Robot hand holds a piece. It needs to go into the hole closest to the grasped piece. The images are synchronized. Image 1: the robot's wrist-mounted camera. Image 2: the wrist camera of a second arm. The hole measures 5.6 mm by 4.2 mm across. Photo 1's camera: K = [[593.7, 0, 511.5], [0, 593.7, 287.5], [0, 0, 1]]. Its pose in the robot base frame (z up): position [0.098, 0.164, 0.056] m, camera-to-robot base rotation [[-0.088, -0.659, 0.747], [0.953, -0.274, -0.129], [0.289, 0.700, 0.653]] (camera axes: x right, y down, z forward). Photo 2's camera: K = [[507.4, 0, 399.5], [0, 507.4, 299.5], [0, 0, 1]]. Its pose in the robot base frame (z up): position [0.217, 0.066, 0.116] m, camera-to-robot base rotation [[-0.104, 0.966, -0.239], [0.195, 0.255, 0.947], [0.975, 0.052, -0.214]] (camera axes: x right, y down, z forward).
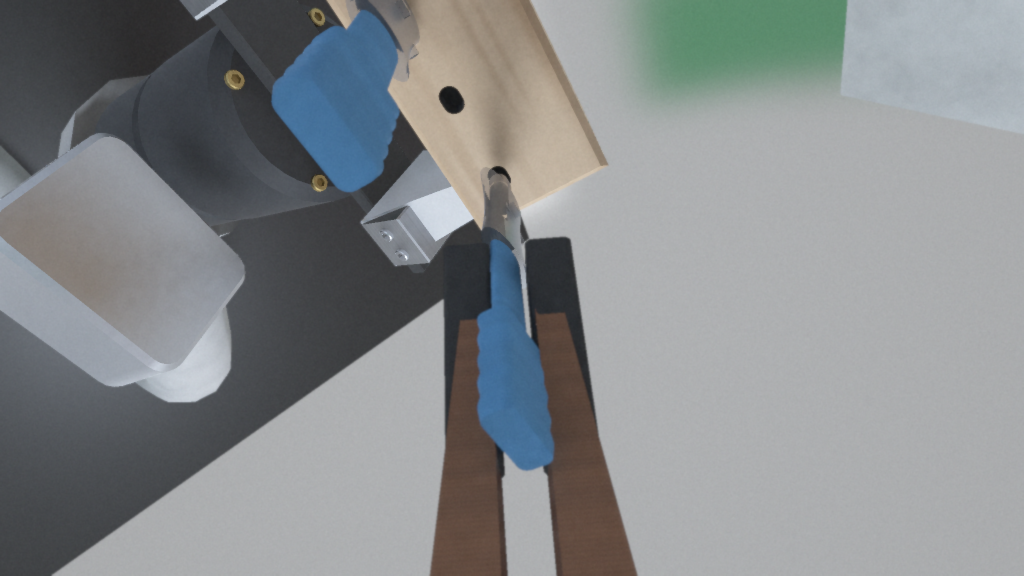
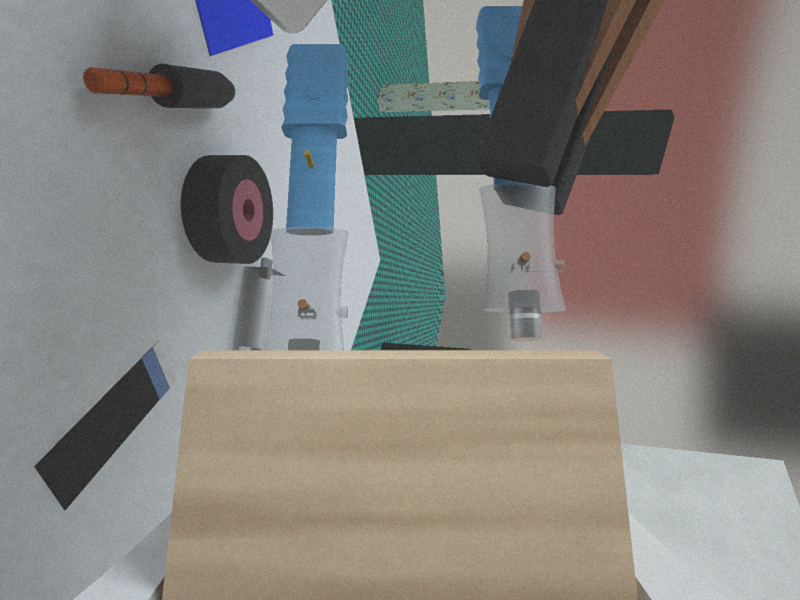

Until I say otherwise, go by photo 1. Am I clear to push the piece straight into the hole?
Yes. It's lined up and straight, so push it straight in.

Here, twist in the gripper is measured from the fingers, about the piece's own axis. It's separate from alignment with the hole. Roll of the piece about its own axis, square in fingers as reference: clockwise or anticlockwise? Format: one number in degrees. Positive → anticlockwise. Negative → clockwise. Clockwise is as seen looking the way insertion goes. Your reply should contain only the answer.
25
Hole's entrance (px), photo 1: (499, 178)
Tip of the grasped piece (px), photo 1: (500, 184)
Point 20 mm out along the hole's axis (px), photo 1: (503, 226)
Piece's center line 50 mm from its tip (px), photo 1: (511, 350)
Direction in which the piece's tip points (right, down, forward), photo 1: [-0.05, -0.59, 0.81]
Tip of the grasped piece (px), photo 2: (526, 339)
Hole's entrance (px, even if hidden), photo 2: (528, 358)
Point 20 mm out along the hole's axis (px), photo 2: (521, 245)
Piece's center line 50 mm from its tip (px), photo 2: (510, 81)
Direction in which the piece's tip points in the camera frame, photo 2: [0.00, 0.97, -0.25]
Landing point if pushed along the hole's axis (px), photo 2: (527, 358)
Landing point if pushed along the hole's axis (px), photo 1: (499, 177)

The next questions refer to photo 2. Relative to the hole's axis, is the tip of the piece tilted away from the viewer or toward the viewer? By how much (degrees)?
Away, 1°
